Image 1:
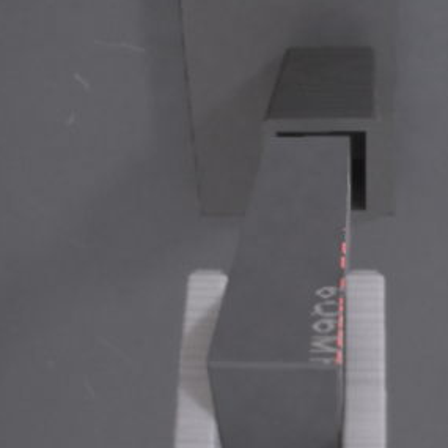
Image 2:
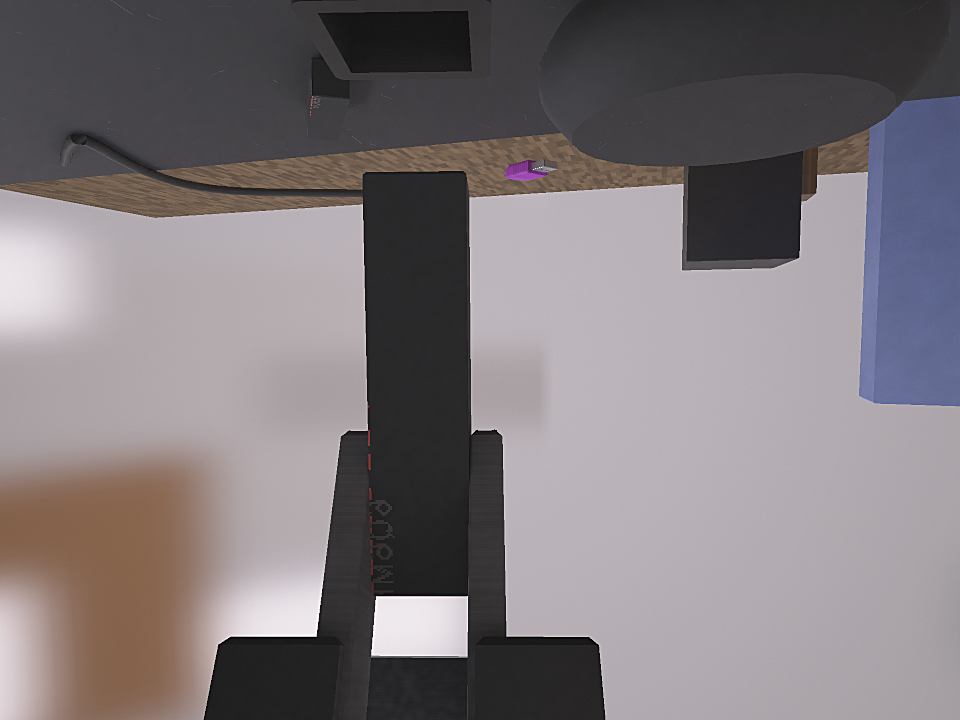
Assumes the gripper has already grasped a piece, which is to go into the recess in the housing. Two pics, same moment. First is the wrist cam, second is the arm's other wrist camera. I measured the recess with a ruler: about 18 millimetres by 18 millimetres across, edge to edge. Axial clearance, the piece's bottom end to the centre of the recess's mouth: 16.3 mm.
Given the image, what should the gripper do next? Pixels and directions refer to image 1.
Shift the piece 2.3 mm right and 7.7 mm to the far side. Then guide it straight in.
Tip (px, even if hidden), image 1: [310, 172]
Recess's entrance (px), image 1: [322, 172]
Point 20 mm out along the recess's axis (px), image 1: [317, 221]
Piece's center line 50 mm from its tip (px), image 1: [285, 352]
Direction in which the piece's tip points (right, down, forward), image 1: [0.01, -0.44, 0.90]
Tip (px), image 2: [419, 181]
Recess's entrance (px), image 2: [403, 45]
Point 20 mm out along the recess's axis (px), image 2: [405, 196]
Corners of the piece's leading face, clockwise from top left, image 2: [366, 172], [463, 170], [466, 190], [382, 191]
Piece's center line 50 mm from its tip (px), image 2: [424, 509]
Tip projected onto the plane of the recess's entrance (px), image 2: [418, 69]
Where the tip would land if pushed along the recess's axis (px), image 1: [315, 136]
